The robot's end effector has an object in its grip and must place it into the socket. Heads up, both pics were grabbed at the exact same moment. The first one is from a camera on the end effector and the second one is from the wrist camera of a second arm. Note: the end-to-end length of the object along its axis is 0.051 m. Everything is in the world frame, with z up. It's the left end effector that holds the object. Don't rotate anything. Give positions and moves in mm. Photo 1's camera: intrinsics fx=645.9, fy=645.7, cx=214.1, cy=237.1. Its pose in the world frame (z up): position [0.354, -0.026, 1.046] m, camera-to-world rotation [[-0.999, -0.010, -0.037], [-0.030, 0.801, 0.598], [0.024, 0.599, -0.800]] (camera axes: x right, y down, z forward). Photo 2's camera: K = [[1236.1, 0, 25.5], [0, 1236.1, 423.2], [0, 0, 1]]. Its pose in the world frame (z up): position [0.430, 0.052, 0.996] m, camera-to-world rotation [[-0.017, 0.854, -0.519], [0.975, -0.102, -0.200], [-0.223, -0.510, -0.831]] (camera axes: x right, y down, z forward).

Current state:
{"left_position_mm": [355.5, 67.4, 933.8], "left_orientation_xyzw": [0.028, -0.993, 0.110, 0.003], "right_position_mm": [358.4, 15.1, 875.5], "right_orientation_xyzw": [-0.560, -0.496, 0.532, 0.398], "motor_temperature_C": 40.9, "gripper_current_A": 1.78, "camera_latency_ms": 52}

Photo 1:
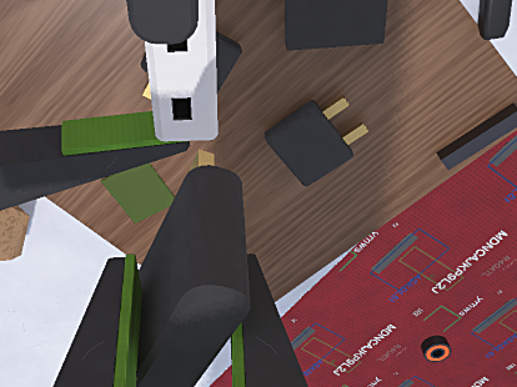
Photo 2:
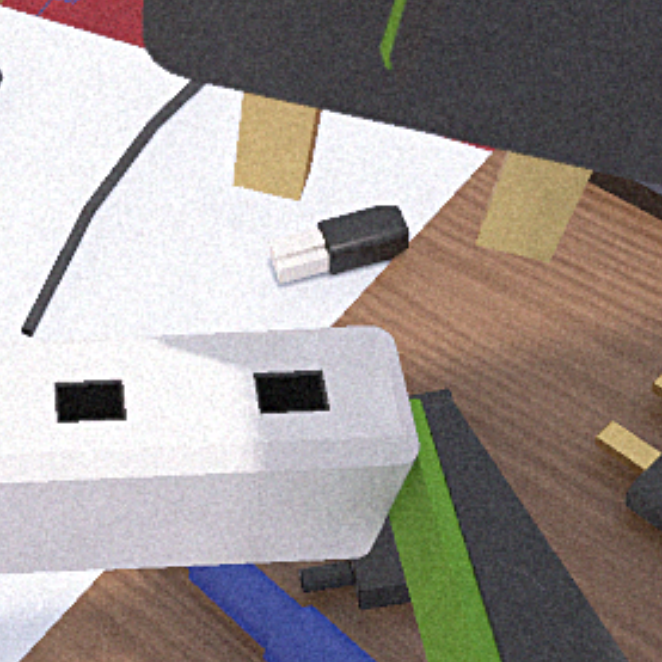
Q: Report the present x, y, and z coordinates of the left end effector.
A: [355.5, 67.4, 933.8]

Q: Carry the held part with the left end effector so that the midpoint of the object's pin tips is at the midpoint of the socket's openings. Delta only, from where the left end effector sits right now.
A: [2.1, -20.8, -24.4]
